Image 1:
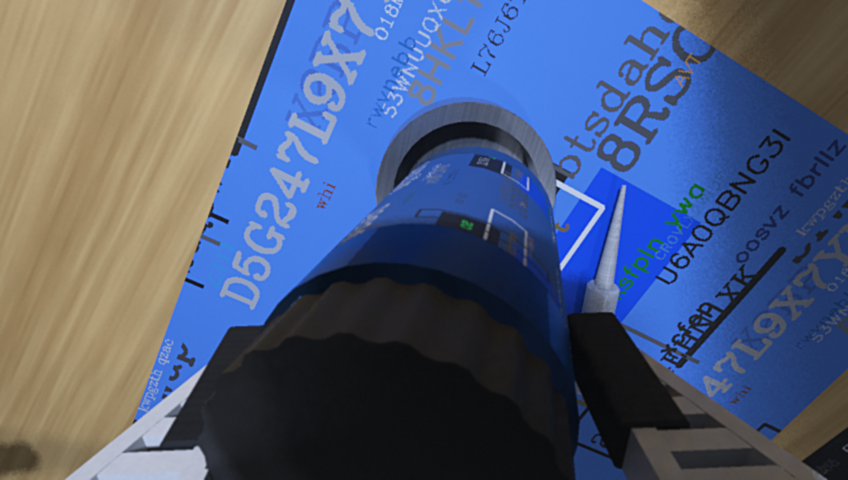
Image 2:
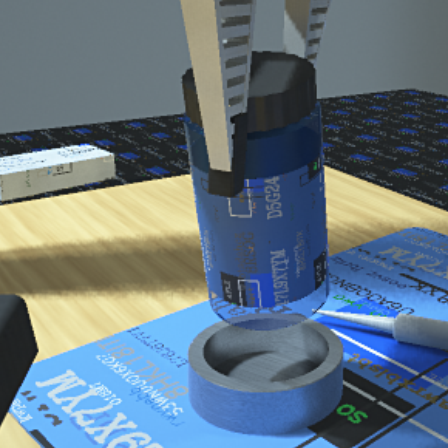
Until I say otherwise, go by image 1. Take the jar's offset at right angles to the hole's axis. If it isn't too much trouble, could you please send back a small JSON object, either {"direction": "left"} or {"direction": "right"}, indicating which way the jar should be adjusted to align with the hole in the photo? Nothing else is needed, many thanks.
{"direction": "right"}
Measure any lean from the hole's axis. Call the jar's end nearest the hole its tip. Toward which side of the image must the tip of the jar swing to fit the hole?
Left
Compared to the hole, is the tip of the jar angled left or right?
Right.
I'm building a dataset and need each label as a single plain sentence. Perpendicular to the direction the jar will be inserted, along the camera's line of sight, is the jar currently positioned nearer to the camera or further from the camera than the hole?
It is positioned further from the camera.
